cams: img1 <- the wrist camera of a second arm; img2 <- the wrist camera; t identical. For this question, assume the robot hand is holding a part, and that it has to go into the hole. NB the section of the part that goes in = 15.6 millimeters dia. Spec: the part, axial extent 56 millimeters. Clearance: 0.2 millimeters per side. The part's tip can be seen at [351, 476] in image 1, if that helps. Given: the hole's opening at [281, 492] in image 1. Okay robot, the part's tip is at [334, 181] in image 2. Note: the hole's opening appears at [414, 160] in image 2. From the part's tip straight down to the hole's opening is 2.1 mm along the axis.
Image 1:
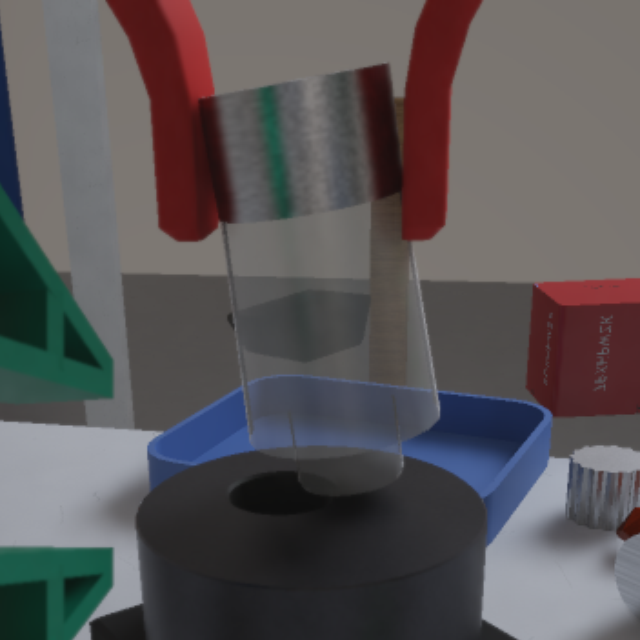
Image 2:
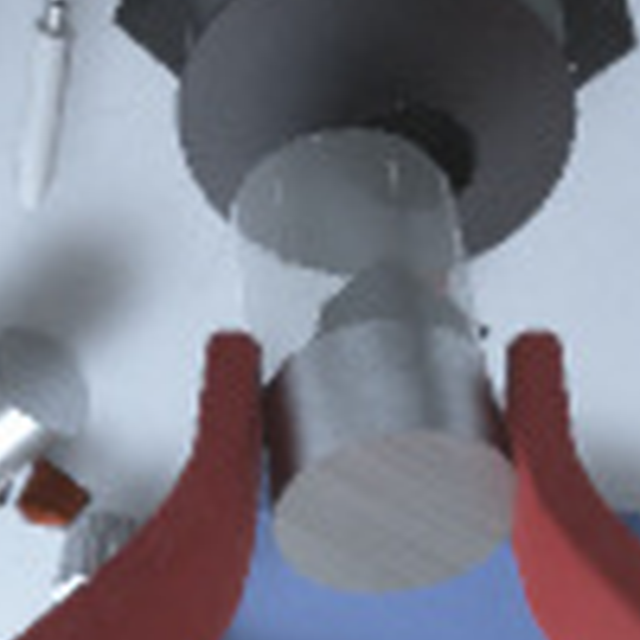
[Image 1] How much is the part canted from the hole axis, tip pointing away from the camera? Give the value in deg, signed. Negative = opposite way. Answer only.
-2
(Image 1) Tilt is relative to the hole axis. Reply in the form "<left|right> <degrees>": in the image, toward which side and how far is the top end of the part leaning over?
left 8
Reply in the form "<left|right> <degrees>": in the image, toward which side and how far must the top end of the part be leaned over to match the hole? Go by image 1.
right 8
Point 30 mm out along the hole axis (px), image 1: [276, 293]
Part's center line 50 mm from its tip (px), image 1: [299, 125]
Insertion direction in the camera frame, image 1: [0.04, 0.91, 0.42]
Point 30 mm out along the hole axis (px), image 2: [418, 315]
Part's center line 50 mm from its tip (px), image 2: [391, 475]
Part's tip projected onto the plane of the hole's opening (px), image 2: [335, 172]
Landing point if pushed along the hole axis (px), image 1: [351, 489]
